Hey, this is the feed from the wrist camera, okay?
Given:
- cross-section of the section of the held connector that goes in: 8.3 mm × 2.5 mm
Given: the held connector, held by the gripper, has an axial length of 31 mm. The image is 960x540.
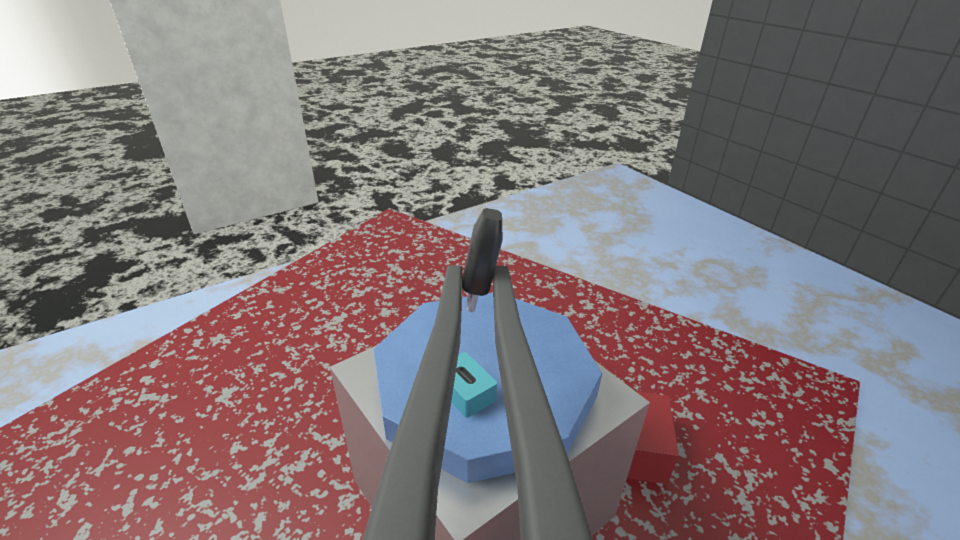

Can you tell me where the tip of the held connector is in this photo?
[470, 304]
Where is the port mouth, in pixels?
[465, 375]
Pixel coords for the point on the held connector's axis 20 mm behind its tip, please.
[484, 248]
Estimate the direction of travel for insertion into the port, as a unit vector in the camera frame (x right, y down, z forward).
[-0.01, 0.81, 0.58]
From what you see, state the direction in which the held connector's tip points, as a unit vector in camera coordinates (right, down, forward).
[-0.20, 0.82, 0.53]
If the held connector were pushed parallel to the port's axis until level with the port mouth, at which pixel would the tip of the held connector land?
[470, 387]
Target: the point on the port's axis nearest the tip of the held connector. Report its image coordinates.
[465, 293]
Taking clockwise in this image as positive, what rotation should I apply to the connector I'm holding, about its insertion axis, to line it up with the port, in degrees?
-37°
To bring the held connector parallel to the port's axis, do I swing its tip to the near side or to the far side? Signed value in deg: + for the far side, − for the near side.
3
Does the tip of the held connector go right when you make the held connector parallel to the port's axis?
Yes
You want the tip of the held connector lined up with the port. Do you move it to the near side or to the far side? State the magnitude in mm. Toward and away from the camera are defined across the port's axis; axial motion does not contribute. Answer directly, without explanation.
5.8 mm to the far side
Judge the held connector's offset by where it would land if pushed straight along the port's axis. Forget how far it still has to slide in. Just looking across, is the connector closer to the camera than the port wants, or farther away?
closer
